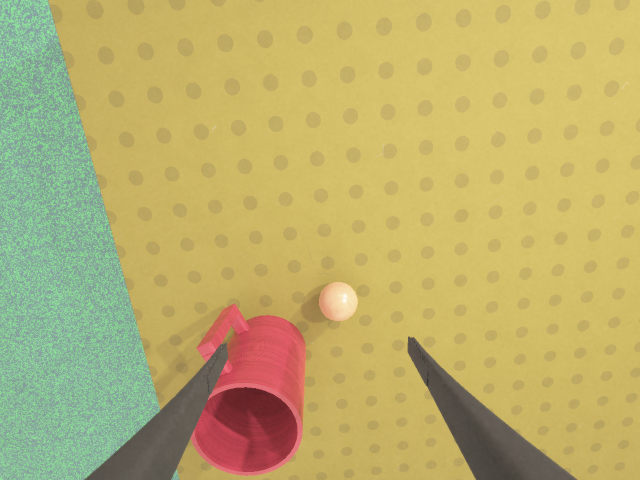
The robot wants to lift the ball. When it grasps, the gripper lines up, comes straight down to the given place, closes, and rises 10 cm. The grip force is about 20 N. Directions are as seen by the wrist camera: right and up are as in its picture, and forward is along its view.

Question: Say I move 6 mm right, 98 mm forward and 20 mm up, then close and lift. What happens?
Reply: A finger catches its edge, and pushes it aside.

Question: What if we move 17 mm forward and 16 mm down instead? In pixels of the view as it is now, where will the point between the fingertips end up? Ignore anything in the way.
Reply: [318, 361]

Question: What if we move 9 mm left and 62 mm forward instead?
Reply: [307, 316]

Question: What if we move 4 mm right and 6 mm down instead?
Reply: [326, 357]

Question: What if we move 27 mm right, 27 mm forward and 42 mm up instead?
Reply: [358, 267]

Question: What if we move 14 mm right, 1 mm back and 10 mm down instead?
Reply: [342, 365]

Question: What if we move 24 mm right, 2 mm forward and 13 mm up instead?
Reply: [359, 323]

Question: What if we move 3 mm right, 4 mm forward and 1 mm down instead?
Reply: [323, 346]

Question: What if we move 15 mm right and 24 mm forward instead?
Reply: [341, 332]
